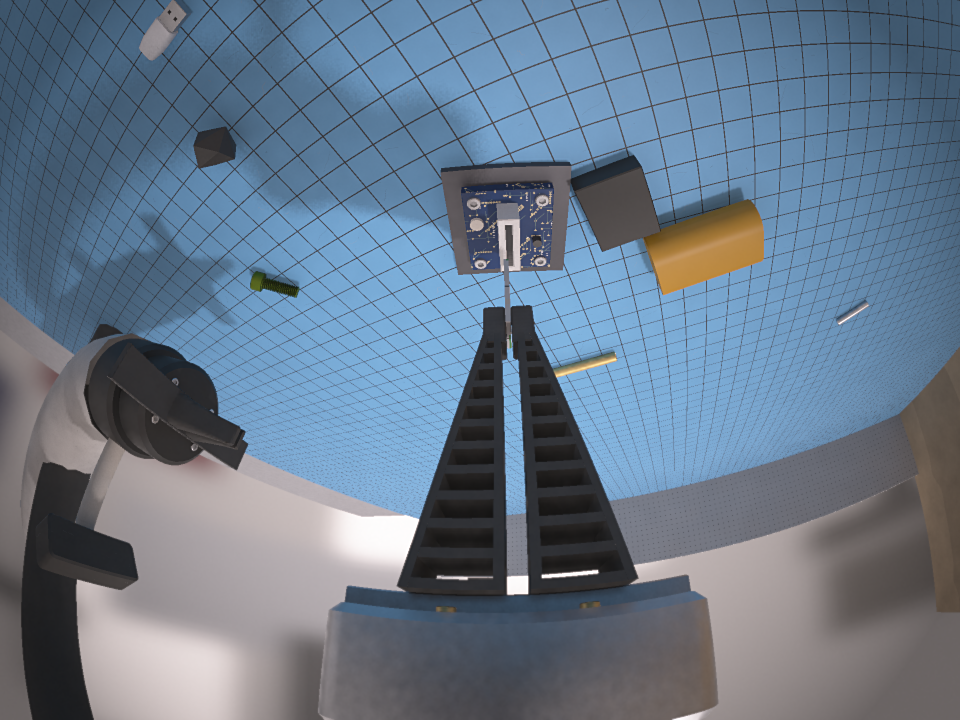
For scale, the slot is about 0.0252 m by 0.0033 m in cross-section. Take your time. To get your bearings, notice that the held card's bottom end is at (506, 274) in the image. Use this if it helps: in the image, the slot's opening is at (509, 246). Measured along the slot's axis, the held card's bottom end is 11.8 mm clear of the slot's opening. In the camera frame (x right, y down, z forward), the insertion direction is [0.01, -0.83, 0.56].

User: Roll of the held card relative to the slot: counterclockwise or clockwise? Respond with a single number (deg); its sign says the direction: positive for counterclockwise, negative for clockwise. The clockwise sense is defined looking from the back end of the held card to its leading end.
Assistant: +0.5

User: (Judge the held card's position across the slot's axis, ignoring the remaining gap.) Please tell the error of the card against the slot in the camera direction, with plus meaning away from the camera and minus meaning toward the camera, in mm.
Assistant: +7.0 mm

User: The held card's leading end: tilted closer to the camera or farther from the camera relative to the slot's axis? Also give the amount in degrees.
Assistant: closer, 9.8 degrees

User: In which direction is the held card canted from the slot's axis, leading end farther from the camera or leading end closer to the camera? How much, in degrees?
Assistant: closer, 9.8 degrees
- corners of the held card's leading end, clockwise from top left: (503, 258), (508, 258), (509, 289), (505, 289)
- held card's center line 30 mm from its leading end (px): (508, 331)
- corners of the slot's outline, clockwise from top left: (505, 225), (512, 225), (513, 266), (507, 266)
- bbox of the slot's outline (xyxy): [505, 225, 513, 266]
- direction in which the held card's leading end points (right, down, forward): [0.01, -0.91, 0.41]
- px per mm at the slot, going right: 2.1
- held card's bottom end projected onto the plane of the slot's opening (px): (505, 258)
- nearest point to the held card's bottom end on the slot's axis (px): (510, 263)
